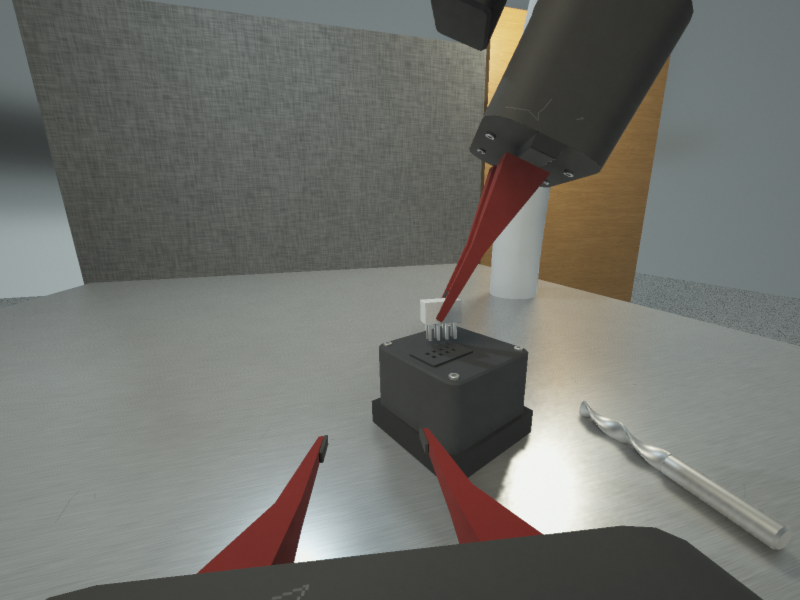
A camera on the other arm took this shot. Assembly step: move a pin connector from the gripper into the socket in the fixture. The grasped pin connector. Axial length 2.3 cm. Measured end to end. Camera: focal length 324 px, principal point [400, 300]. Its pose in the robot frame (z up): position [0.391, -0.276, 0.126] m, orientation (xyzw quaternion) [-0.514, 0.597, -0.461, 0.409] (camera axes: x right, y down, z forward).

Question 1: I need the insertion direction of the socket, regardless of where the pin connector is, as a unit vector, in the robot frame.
[0.00, 0.00, -1.00]
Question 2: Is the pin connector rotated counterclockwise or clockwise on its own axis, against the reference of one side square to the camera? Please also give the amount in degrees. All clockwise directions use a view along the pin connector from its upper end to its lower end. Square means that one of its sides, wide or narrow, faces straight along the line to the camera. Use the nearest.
Counterclockwise, 18 degrees
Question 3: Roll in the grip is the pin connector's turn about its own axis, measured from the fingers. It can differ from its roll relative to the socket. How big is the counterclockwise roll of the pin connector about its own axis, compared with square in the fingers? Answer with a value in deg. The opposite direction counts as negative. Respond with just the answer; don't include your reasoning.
18
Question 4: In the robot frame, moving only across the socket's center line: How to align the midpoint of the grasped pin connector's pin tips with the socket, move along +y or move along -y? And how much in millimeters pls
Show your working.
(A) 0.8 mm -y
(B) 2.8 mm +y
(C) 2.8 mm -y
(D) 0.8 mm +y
Move right ≈ 0.2 mm, along [-0.26, -0.96, 0.00]
Move farther from the camera ≈ -11.6 mm, along [0.96, -0.26, 0.00]
y: 0.2 × -0.96 + -11.6 × -0.26 = 2.8 mm
Answer: B
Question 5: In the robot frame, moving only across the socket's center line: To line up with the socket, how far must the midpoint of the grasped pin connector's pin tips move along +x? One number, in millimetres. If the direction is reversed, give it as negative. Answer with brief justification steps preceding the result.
Move right ≈ 0.2 mm, along [-0.26, -0.96, 0.00]
Move farther from the camera ≈ -11.6 mm, along [0.96, -0.26, 0.00]
x: 0.2 × -0.26 + -11.6 × 0.96 = -11.2 mm
Answer: -11.2
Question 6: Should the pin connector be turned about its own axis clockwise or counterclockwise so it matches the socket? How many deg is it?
Counterclockwise, 27 degrees
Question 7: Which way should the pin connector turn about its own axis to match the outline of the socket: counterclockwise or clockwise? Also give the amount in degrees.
Counterclockwise, 27 degrees
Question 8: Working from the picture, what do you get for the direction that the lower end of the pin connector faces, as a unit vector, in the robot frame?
[-0.09, -0.01, -1.00]
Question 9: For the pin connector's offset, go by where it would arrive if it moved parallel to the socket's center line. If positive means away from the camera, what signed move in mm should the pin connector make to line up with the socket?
-11.6 mm
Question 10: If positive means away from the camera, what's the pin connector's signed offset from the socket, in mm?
+11.6 mm
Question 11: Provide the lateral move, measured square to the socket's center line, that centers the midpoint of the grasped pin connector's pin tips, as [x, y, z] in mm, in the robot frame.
[-11.3, 2.9, 0.0]
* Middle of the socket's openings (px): [441, 351]
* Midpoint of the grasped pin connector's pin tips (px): [441, 338]
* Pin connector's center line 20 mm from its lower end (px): [440, 304]
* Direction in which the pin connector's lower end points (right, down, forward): [0.04, 0.99, 0.15]
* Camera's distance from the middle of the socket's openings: 18.4 cm
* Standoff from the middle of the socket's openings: 3.3 mm
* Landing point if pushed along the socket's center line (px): [441, 343]
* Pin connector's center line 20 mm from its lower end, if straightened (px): [441, 305]
